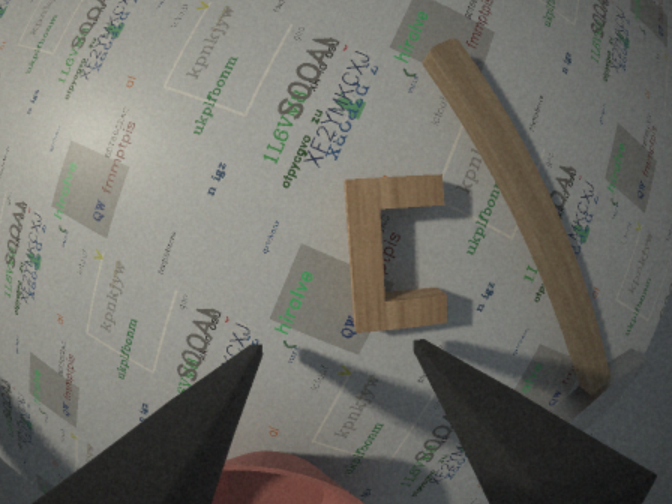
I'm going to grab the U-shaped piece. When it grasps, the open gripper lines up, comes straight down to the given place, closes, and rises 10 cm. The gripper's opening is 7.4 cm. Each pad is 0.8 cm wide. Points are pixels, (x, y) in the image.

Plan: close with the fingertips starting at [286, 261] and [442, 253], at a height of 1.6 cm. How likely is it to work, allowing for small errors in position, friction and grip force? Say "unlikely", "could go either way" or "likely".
could go either way
